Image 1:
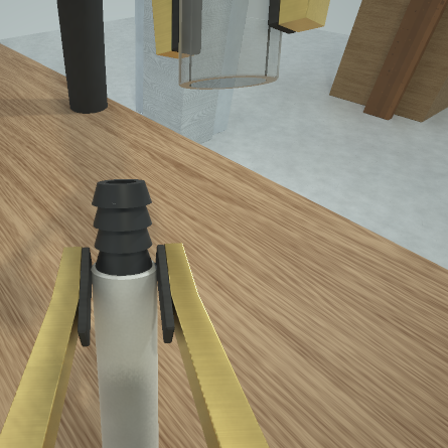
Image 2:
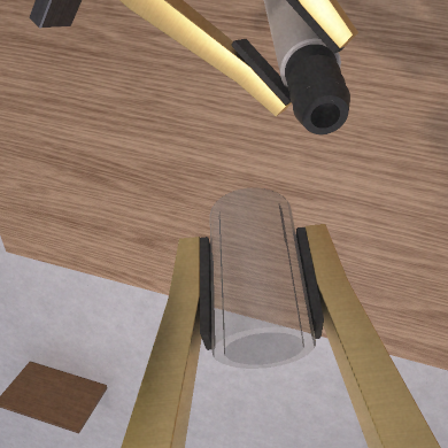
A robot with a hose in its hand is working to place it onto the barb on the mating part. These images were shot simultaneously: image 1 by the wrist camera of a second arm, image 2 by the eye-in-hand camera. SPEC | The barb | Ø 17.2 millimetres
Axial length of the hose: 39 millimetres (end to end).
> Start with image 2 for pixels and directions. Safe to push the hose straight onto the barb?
Not yet. Move the hose 0.0260 m right and 0.0093 m closer to the camera. Then guide it straight on.
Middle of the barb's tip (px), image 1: (121, 181)
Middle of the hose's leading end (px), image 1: (226, 83)
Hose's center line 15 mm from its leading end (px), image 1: (230, 11)
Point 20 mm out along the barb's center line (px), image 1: (118, 105)
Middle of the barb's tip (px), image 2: (325, 116)
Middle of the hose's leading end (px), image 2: (250, 215)
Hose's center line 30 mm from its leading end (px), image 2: (260, 314)
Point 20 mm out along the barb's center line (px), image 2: (340, 163)
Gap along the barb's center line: 0.0235 m
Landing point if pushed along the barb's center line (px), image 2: (245, 158)
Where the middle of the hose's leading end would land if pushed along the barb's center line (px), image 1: (222, 183)
